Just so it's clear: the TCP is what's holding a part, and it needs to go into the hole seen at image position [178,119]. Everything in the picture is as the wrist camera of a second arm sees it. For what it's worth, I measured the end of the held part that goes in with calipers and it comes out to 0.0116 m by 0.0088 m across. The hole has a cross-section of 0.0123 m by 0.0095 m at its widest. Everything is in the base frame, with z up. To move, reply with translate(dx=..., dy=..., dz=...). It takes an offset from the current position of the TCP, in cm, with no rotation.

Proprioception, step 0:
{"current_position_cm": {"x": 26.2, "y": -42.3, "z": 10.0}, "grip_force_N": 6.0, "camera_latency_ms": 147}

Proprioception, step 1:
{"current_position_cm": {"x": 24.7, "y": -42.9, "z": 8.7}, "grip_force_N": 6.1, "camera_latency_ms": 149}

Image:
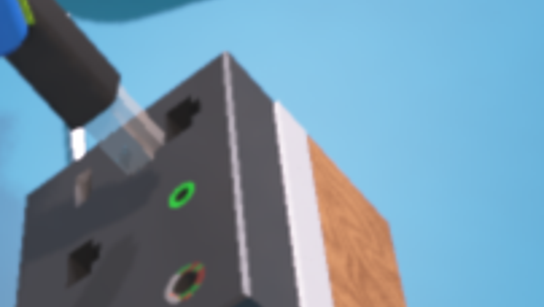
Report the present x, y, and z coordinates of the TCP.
{"x": 24.7, "y": -42.9, "z": 8.7}
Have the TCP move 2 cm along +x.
translate(dx=2.0, dy=0.0, dz=0.0)
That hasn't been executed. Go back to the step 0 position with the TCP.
translate(dx=1.5, dy=0.6, dz=1.3)
